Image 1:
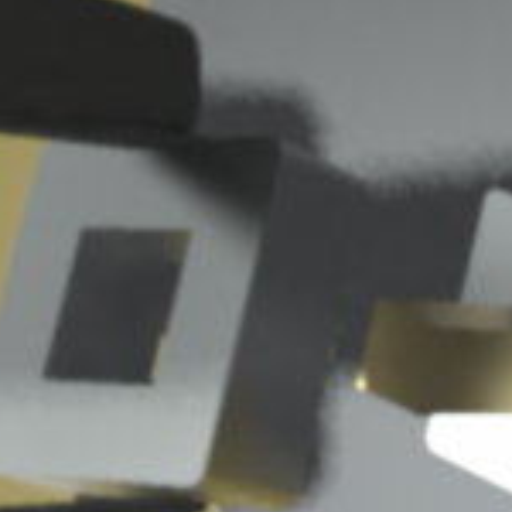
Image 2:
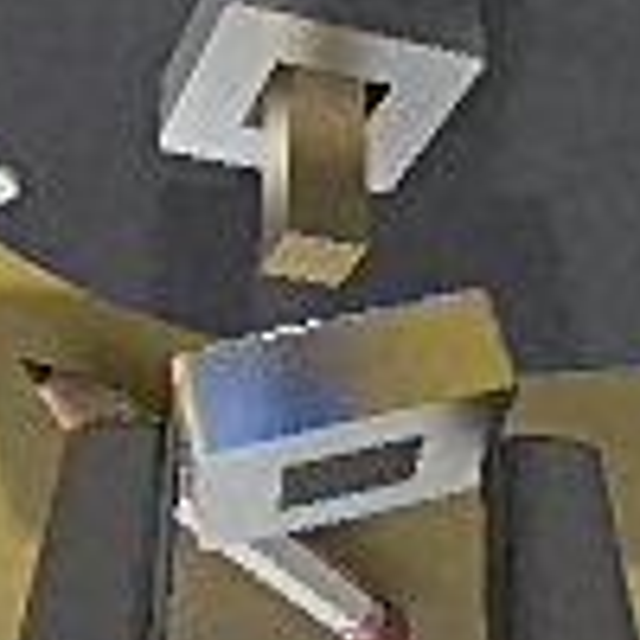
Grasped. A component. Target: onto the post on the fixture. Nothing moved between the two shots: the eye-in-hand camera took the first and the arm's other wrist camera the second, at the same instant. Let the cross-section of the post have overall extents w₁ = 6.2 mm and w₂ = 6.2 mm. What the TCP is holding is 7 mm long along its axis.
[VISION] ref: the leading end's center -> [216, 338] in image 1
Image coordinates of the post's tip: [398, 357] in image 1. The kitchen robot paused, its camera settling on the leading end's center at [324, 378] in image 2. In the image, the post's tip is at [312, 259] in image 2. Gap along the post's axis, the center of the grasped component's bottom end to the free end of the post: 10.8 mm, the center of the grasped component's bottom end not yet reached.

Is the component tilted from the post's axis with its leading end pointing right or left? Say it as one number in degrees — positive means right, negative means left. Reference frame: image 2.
-15

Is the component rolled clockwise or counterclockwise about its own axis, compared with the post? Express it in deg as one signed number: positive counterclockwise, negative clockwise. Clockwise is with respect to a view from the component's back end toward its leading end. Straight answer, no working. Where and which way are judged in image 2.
17

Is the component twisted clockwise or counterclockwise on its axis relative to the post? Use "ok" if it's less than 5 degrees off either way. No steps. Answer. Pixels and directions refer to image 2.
counterclockwise

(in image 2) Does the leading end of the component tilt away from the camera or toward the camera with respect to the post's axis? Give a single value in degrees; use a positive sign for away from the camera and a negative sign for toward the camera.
-4

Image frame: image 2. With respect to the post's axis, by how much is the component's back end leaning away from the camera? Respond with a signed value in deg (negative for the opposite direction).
4

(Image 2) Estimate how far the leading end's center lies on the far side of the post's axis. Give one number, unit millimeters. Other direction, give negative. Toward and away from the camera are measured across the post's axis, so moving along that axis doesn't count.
-3.1

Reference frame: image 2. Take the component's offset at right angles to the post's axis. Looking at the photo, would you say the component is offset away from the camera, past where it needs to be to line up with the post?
No
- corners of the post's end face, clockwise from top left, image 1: [377, 297], [441, 327], [420, 417], [356, 386]
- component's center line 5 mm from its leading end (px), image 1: [143, 314]
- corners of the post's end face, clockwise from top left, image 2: [286, 232], [367, 247], [337, 285], [259, 271]
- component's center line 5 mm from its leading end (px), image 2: [343, 448]
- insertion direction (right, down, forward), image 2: [0.01, -0.83, 0.56]
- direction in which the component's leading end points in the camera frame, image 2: [-0.25, -0.84, 0.49]
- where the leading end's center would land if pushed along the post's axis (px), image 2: [325, 239]
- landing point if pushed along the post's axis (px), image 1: [365, 344]

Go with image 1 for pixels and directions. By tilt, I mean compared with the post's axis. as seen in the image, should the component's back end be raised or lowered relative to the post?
it should be lowered.
